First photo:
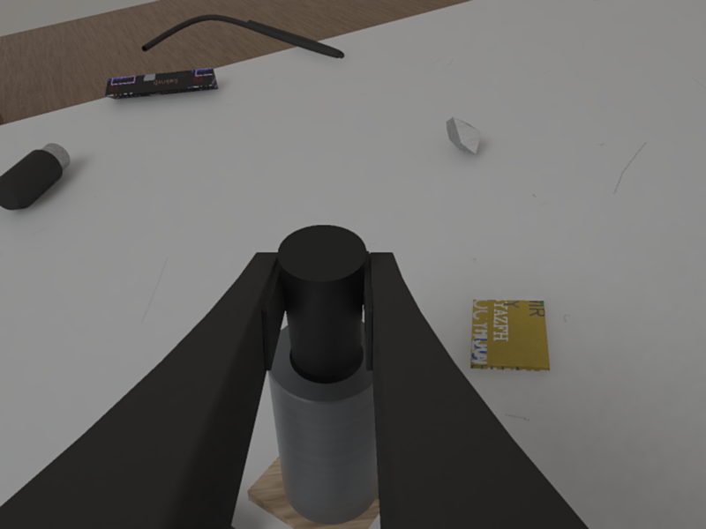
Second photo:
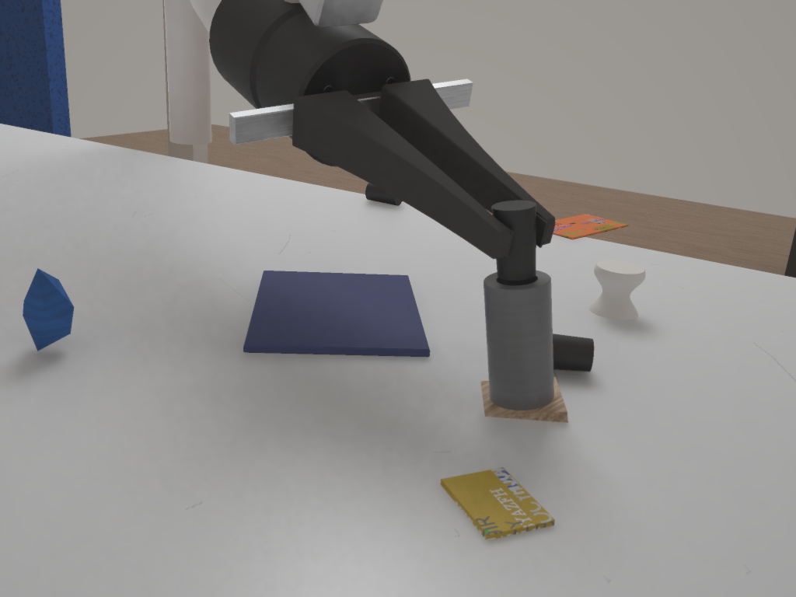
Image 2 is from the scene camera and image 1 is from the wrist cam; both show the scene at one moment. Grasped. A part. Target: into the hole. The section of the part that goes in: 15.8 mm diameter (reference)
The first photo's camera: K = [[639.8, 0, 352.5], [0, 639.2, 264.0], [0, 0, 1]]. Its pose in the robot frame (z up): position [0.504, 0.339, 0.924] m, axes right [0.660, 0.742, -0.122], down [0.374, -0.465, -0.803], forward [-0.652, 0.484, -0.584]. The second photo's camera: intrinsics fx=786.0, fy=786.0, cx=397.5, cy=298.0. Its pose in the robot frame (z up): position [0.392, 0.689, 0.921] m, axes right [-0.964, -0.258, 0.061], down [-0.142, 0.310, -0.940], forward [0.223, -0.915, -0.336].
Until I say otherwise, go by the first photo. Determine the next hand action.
It's lined up and straight, so push it straight in.
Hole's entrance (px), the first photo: (326, 354)
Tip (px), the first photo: (326, 349)
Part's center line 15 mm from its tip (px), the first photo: (324, 299)
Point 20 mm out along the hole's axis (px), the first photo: (323, 287)
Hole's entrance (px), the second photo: (517, 278)
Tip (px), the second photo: (516, 274)
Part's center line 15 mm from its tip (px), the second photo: (515, 237)
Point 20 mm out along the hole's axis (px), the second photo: (514, 229)
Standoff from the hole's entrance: 2 mm
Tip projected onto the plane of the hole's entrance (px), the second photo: (516, 278)
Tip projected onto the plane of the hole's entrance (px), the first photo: (326, 354)
